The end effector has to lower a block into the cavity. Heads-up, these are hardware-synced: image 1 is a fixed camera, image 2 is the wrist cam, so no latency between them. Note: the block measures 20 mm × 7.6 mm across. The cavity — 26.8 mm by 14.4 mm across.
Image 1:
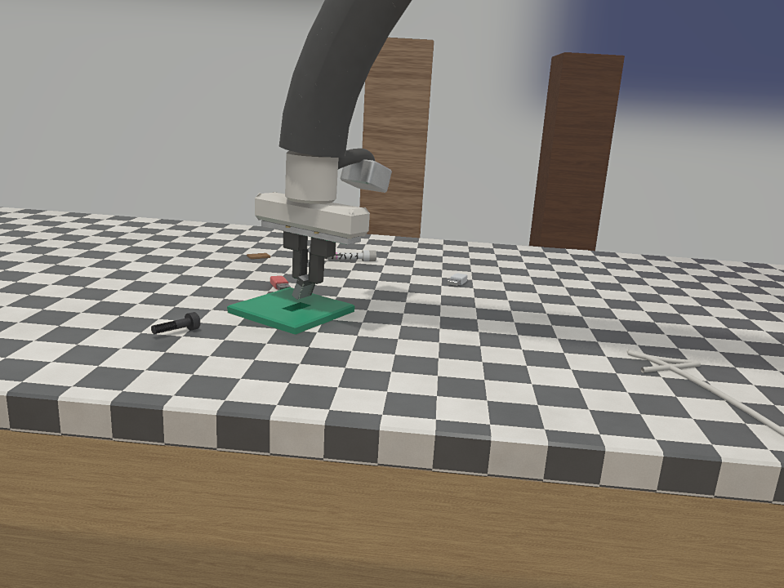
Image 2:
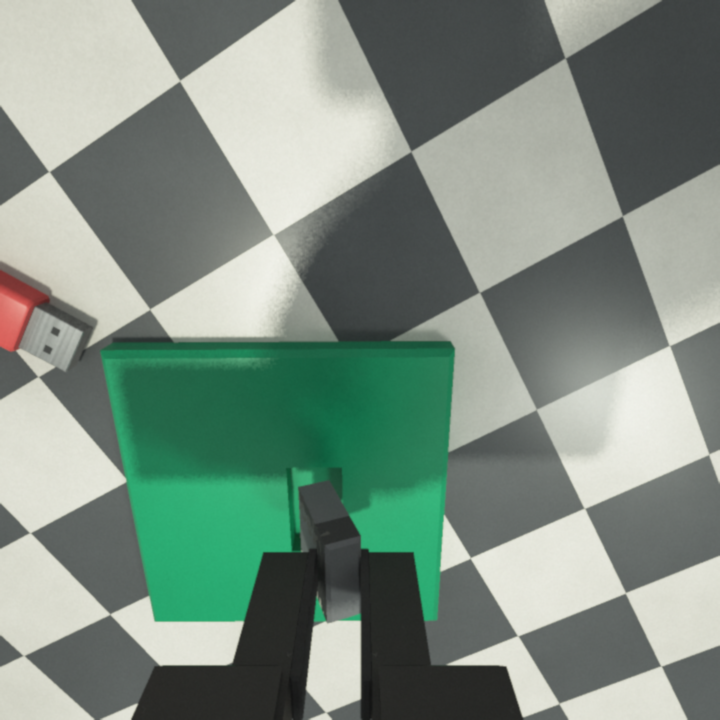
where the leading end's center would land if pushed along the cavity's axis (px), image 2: (317, 492)
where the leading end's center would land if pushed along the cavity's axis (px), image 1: (301, 305)
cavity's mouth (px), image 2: (315, 511)

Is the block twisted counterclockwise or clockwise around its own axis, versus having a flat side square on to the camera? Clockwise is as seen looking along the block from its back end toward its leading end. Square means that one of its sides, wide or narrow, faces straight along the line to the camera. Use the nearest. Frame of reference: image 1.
clockwise
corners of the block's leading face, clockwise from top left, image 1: (292, 296), (305, 292), (310, 295), (297, 299)
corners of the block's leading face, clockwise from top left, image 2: (300, 487), (324, 481), (326, 544), (303, 550)
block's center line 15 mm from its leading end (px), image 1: (306, 282)

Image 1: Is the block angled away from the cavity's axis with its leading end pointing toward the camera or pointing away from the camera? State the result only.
away
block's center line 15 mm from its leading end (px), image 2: (333, 558)
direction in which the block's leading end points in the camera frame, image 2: [-0.36, -0.30, 0.88]
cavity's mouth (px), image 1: (296, 306)

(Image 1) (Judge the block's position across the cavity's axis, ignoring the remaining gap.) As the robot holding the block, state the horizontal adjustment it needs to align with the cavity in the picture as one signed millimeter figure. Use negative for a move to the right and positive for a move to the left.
+4.2 mm

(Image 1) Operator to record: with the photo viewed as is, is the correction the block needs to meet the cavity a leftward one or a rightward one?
Leftward

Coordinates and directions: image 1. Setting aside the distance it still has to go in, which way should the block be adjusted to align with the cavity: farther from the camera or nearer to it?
Nearer

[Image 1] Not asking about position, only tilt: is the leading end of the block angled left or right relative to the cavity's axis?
left

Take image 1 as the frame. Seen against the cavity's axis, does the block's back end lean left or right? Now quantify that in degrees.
16° right
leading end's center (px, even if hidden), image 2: (314, 516)
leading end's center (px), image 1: (301, 296)

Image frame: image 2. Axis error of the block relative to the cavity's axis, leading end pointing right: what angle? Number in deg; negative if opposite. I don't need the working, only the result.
-21

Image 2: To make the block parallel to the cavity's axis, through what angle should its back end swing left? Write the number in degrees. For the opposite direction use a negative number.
21
